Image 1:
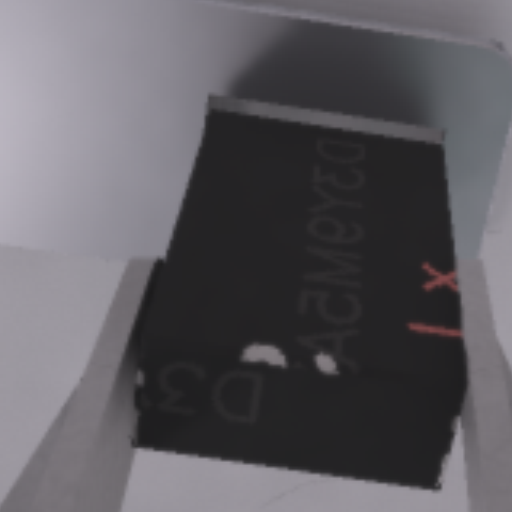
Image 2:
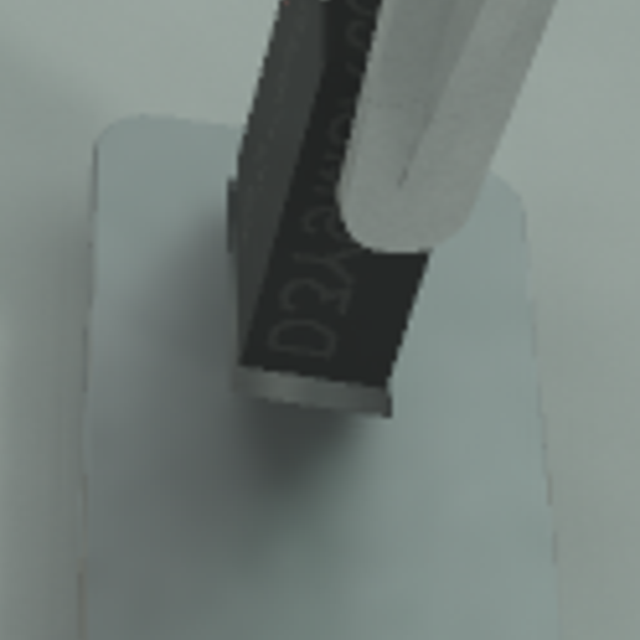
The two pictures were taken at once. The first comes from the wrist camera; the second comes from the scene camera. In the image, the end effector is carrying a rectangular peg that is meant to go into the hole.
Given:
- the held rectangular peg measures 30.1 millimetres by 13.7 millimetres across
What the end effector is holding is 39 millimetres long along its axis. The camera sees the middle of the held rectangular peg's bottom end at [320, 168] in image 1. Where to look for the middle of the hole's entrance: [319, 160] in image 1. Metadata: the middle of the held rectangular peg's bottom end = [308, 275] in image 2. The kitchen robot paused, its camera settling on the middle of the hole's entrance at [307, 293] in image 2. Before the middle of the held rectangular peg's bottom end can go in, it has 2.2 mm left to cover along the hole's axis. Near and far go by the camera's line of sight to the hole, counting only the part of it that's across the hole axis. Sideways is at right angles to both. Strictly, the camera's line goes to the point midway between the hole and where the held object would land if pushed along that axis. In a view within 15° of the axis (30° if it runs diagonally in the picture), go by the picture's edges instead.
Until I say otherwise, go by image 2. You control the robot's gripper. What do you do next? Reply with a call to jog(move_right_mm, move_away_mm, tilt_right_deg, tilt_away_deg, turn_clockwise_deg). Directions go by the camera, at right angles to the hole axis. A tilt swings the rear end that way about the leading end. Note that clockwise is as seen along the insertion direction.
jog(0.4, -0.1, 0, 0, 0)
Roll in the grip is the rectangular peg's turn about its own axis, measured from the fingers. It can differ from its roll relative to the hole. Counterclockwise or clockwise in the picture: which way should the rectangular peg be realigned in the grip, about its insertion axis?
counterclockwise
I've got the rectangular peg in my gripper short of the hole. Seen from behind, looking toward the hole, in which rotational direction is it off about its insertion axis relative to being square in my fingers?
Clockwise
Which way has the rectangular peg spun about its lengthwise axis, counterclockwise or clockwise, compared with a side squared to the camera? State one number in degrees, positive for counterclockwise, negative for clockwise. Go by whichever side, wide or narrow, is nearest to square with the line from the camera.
+11
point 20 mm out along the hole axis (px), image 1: [309, 264]
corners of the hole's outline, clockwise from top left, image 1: [208, 94], [446, 130], [425, 223], [196, 189]
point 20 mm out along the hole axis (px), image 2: [352, 141]
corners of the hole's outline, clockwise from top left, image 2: [227, 176], [381, 199], [392, 418], [229, 392]
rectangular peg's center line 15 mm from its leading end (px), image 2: [341, 162]
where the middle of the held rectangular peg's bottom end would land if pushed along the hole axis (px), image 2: [303, 291]
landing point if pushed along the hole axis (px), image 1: [320, 158]
